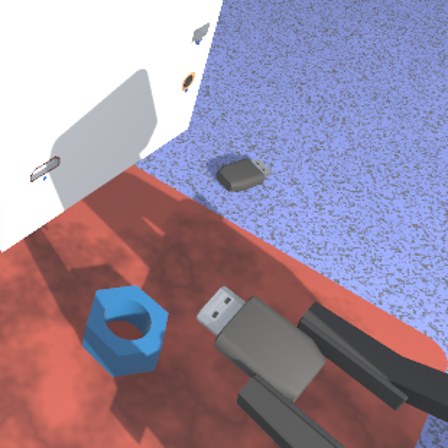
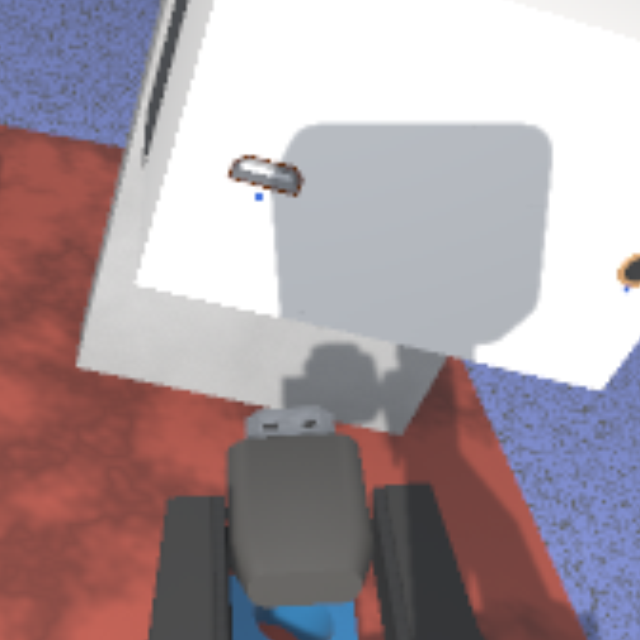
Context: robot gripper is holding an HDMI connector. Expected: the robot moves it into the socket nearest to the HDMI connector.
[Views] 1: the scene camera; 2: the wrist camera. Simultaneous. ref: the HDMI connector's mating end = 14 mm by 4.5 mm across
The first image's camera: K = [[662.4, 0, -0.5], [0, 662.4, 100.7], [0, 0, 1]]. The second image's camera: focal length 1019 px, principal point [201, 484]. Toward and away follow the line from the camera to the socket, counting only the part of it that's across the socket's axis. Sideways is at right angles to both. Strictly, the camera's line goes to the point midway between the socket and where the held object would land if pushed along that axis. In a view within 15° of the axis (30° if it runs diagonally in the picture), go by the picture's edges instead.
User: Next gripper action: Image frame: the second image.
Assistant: Roll the HDMI connector 20° clockwise, as seen from its back end. Then push it straight in.
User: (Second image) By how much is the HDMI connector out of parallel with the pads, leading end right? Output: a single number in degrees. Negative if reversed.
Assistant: 0
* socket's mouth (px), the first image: [45, 168]
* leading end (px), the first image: [210, 301]
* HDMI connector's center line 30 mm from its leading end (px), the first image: [294, 368]
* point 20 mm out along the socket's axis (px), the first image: [81, 197]
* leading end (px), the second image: [288, 417]
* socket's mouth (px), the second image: [266, 174]
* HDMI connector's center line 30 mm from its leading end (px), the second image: [301, 560]
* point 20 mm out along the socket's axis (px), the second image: [271, 224]
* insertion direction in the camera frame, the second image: [0.00, -0.72, 0.69]
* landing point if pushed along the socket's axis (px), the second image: [266, 172]
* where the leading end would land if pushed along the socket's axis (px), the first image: [45, 167]
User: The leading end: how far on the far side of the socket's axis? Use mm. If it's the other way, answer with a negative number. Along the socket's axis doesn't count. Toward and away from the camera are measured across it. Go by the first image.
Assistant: -0.3
